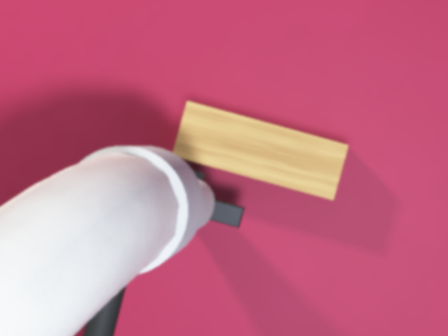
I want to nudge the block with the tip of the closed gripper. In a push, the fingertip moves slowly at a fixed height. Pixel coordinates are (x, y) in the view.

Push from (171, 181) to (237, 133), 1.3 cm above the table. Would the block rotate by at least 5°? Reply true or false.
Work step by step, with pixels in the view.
In the view, it goes mostly right.
The center of mass is at (261, 150).
The push's line passes above the center of mass.
Pushing right, above the center of mass, turns it clockwise.
Answer: true
